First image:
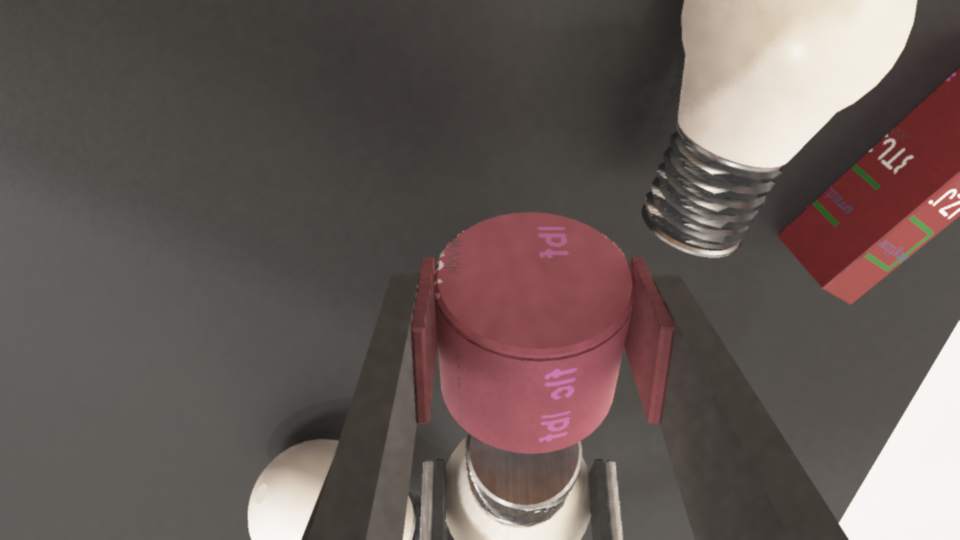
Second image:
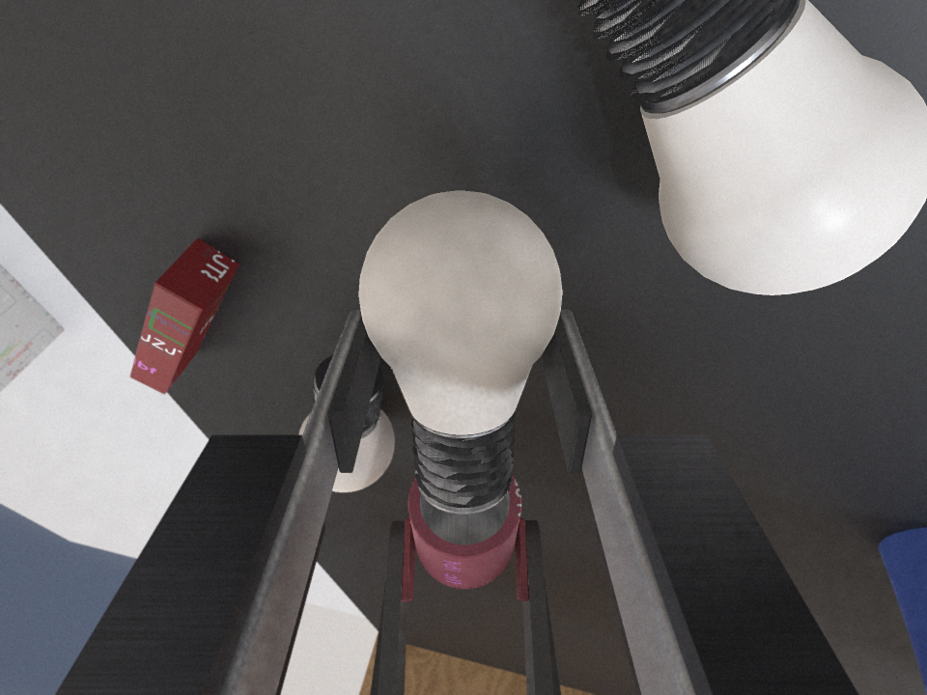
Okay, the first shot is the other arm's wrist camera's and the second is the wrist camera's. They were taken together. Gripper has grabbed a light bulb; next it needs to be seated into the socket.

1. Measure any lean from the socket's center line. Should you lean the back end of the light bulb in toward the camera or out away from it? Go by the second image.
toward

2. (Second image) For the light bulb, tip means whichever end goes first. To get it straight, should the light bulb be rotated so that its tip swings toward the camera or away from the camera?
Away from the camera

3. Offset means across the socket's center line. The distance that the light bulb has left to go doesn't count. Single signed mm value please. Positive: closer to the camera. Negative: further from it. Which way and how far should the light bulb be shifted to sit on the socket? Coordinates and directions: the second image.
-3.5

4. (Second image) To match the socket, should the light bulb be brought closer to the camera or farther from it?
Farther

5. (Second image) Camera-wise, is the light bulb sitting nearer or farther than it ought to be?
nearer
